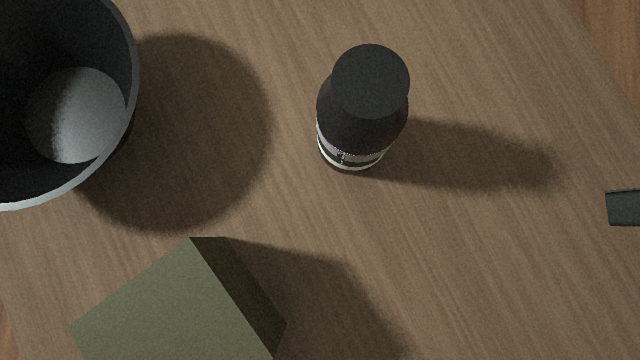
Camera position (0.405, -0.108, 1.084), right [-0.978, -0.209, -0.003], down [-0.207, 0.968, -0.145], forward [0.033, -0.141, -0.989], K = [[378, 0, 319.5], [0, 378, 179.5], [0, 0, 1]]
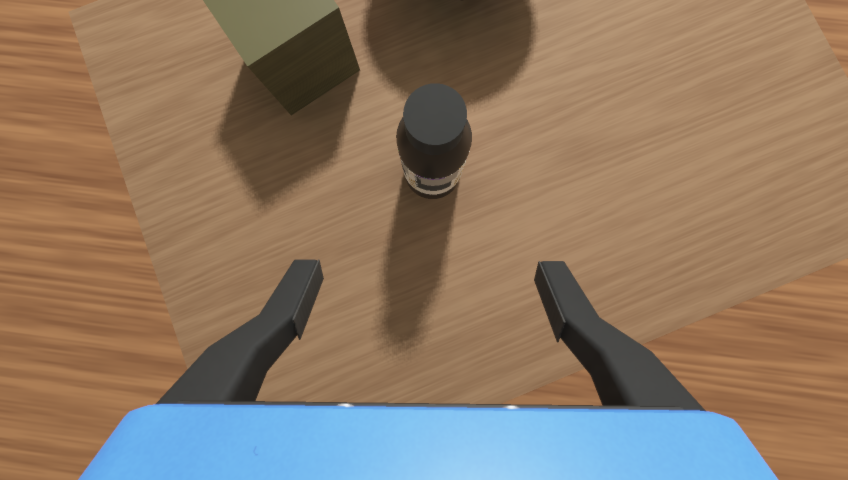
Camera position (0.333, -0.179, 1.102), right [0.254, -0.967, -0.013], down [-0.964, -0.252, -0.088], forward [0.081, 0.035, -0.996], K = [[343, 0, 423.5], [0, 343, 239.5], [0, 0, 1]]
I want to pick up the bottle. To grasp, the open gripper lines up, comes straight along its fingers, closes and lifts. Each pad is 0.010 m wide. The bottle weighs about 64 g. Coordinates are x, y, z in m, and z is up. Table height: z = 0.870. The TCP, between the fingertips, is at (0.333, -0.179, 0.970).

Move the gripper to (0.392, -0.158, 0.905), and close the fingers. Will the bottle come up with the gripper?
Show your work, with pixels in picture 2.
Open fingertips: (349, 163) and (488, 163)
Their height above the table: 0.035 m
Way in: clear.
The fingers overlap it by 0.027 m from their tips.
Width at the pads: 0.038 m
Once gripped, the pads press on it about 10° from head-on.
Weight: about 64 g
Center of mass: (433, 151)
The pads can hold that.
Answer: Yes.

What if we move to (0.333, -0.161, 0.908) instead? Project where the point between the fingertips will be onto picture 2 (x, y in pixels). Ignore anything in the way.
(397, 261)

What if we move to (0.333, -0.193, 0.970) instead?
(465, 279)

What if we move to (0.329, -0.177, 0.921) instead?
(422, 274)

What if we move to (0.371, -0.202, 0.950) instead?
(499, 199)

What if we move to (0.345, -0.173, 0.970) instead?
(422, 235)

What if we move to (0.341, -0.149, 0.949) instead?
(368, 235)

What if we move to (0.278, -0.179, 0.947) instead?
(396, 392)

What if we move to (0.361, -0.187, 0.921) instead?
(456, 222)
